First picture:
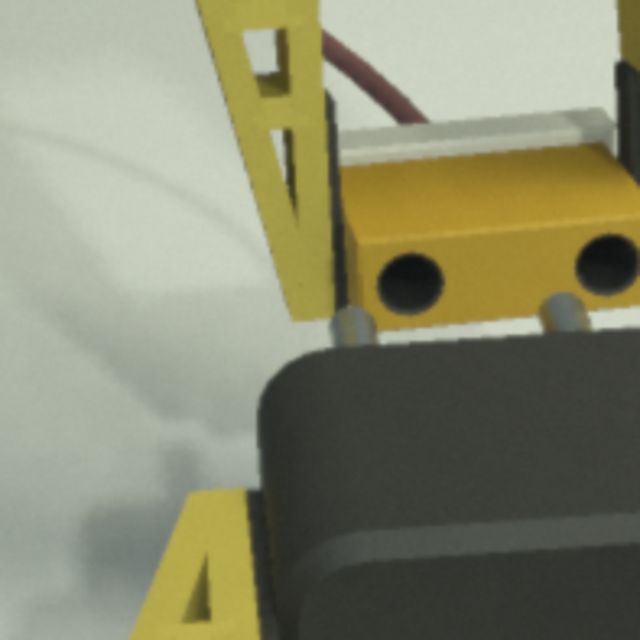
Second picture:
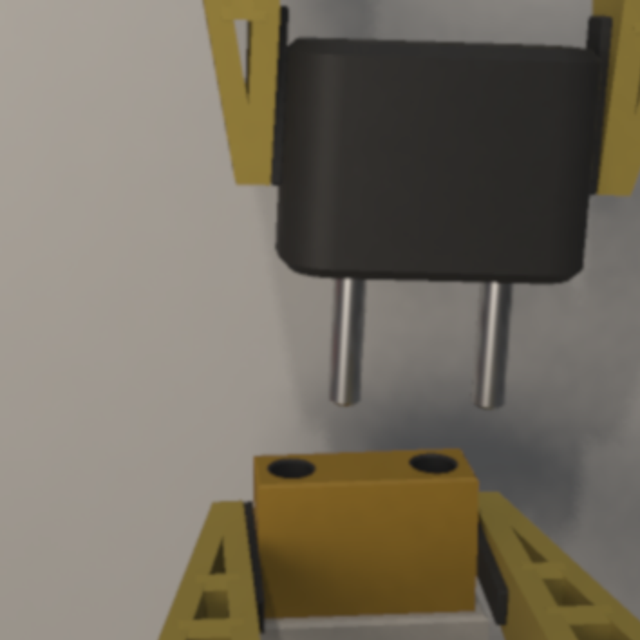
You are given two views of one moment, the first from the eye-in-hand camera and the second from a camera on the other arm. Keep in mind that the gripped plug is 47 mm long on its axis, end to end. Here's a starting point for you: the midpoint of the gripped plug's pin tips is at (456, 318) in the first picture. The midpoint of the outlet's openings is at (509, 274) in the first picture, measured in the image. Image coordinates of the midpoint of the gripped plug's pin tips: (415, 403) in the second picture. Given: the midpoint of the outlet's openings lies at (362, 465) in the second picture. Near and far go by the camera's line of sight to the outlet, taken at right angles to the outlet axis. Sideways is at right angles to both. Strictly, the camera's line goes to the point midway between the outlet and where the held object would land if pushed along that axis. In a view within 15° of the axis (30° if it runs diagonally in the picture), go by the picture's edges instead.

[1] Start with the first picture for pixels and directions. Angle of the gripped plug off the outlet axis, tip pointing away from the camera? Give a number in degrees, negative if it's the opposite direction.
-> -2

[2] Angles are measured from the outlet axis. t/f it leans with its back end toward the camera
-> false

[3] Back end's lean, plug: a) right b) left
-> b

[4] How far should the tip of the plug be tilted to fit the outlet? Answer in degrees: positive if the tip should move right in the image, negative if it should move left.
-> -5°

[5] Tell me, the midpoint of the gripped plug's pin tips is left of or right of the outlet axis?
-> left

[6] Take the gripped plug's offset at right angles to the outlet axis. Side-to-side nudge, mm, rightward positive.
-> 6.3 mm
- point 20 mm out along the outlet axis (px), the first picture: (562, 369)
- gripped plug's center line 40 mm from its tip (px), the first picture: (534, 581)
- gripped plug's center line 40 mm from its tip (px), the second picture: (436, 99)
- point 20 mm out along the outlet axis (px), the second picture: (363, 323)
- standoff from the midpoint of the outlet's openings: 8.7 mm
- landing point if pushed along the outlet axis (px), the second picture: (414, 465)
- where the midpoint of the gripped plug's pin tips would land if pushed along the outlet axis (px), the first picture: (437, 278)
